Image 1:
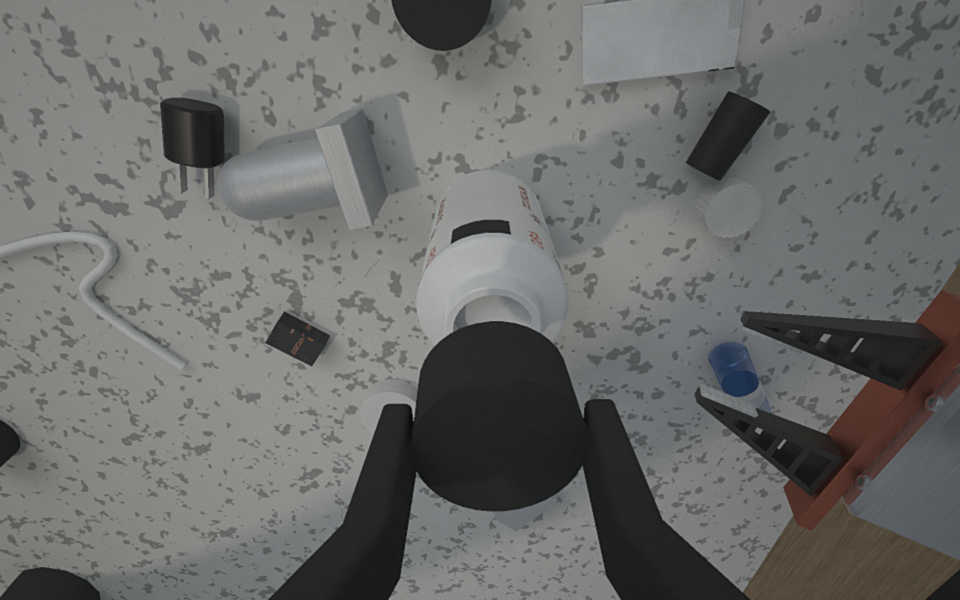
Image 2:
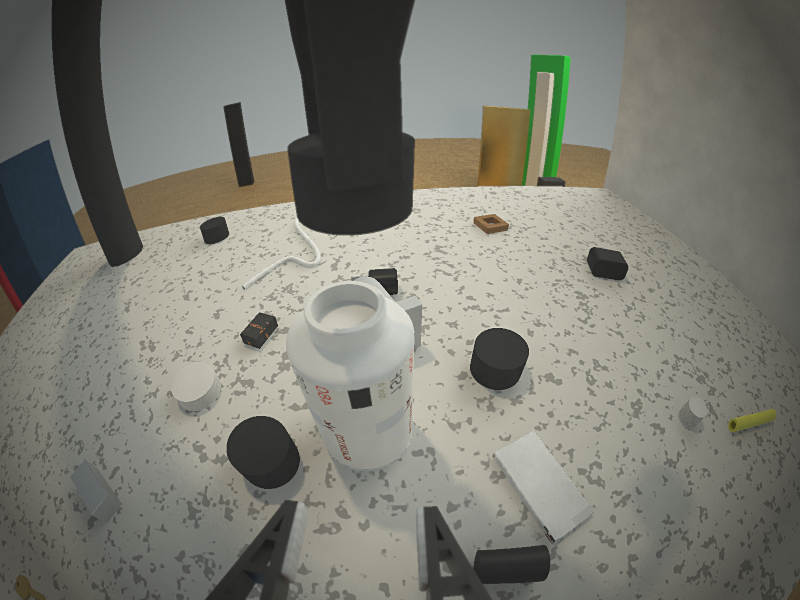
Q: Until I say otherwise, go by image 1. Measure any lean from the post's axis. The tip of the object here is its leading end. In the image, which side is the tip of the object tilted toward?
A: Left
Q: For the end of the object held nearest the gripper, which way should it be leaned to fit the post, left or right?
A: left
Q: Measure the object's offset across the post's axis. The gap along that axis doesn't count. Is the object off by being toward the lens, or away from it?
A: Toward the lens, 8.2 mm.
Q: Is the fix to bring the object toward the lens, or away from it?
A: Away from the lens, 8.2 mm.
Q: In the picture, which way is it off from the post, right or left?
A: left
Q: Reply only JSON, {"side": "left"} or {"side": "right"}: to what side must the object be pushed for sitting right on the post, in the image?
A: {"side": "right"}
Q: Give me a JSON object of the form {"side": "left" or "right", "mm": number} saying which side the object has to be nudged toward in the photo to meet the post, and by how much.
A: {"side": "right", "mm": 0.6}
